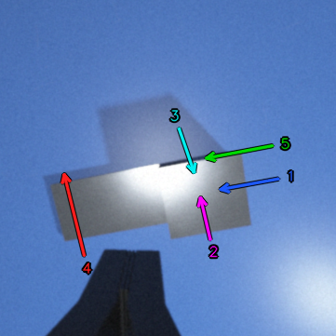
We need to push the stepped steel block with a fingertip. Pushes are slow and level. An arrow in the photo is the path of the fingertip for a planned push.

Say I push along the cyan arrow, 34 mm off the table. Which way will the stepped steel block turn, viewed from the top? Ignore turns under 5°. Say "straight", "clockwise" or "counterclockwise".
clockwise
